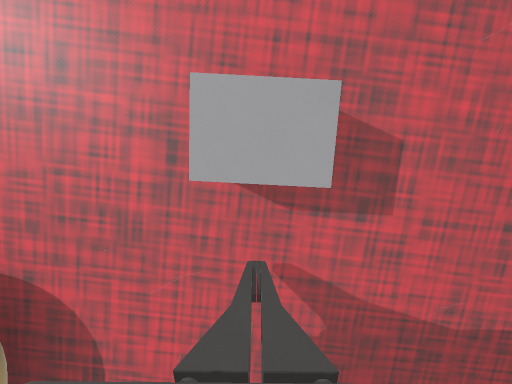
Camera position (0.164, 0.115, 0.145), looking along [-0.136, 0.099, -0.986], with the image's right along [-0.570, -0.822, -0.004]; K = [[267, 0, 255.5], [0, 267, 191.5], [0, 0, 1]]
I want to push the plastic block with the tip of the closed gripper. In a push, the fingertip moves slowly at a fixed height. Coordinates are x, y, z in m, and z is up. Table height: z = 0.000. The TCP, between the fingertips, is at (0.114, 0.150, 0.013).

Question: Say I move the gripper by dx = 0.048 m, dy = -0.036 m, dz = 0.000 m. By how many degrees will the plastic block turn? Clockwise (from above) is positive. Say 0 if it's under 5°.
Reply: 0

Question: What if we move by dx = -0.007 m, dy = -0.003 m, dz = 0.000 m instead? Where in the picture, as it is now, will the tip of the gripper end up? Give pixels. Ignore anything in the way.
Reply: (269, 272)

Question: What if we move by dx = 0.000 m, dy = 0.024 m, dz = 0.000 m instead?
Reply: (219, 288)

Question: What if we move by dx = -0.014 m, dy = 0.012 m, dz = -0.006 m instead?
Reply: (252, 290)

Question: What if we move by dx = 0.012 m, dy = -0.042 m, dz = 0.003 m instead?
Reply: (312, 202)
